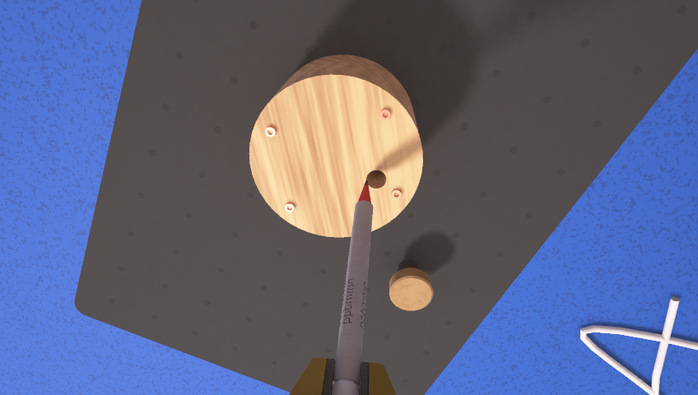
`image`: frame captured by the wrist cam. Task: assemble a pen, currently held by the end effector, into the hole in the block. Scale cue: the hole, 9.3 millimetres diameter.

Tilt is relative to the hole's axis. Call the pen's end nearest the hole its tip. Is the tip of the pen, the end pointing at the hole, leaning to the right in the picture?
Yes
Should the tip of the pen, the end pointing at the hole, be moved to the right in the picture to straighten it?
No
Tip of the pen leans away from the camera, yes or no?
No
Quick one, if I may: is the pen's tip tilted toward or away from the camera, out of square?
Toward
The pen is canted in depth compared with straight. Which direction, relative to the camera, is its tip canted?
Toward the camera
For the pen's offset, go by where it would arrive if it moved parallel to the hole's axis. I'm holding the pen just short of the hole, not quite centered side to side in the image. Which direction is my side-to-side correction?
Rightward.
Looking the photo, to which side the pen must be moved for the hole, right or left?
Right
